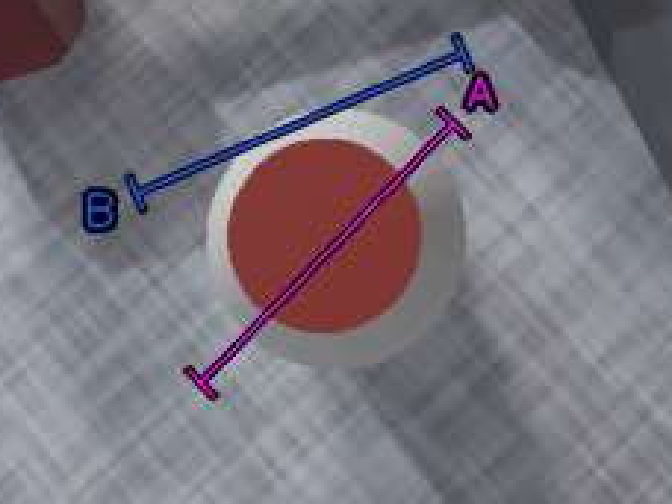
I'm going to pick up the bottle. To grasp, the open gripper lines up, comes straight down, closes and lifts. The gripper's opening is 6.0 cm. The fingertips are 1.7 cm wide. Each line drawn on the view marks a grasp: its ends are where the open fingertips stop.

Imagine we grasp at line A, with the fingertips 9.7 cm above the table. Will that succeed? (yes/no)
yes
